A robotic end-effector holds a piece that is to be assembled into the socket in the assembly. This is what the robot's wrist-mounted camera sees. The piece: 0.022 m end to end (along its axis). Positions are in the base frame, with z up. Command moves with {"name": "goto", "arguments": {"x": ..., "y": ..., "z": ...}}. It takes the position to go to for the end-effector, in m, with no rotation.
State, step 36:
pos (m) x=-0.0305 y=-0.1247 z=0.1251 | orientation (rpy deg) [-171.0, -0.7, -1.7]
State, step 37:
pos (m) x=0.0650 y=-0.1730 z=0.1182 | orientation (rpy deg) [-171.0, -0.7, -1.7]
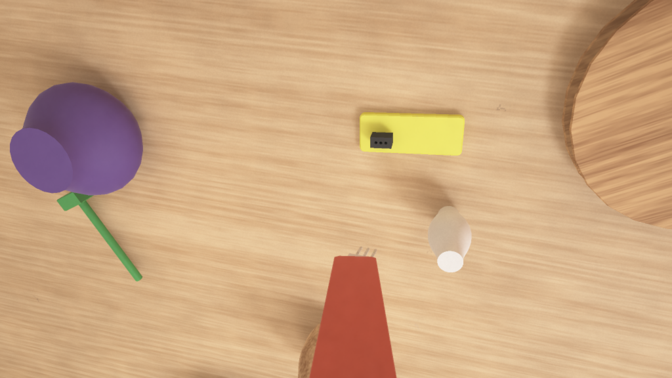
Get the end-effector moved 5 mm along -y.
{"name": "goto", "arguments": {"x": 0.0650, "y": -0.1780, "z": 0.1182}}

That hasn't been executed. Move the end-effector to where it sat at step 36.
{"name": "goto", "arguments": {"x": -0.0305, "y": -0.1247, "z": 0.1251}}

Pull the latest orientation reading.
[-171.0, -0.7, -1.7]
